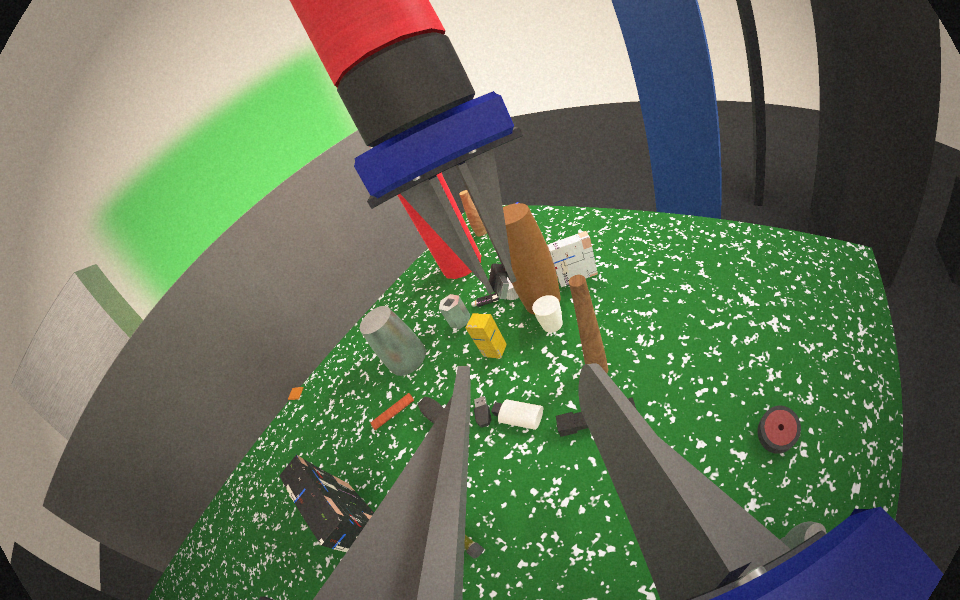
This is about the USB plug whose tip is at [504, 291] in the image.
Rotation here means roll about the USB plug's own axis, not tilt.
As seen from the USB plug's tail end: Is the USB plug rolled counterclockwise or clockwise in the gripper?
counterclockwise
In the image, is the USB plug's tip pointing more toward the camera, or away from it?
toward
